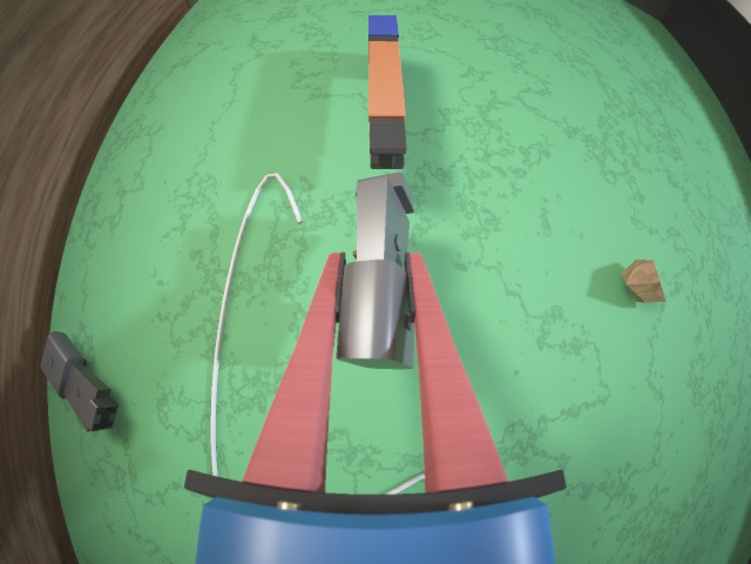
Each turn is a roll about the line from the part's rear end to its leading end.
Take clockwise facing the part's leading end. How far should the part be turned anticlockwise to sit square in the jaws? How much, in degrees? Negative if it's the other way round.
20
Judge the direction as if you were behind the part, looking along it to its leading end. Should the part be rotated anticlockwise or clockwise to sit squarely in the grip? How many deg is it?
Clockwise, 20 deg
